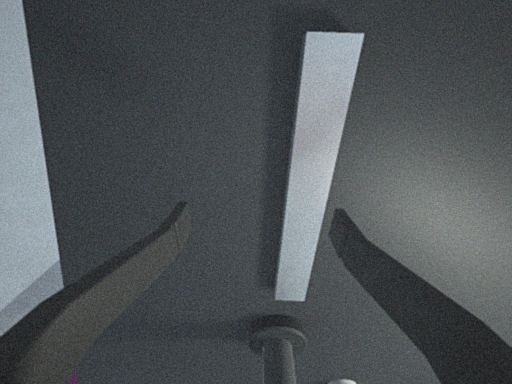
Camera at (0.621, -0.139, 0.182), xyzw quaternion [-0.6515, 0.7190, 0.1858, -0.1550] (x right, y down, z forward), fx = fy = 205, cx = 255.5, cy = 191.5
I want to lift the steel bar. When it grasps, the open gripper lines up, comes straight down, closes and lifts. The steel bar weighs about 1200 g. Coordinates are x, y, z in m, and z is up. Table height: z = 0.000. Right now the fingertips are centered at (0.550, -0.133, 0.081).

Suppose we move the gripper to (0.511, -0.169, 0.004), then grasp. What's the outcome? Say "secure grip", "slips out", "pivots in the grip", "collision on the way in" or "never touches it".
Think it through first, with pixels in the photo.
Open fingertips: (257, 201) and (342, 205)
Their height above the table: 0.004 m
Way in: clear.
The fingers overlap it by 0.011 m from their tips.
Width at the pads: 0.036 m
Once gripped, the pads press on it head-on.
Weight: about 1200 g
Center of mass: (303, 206), 0.001 m horizontally from the middle of where it's gripped
The pads can hold that.
Answer: secure grip
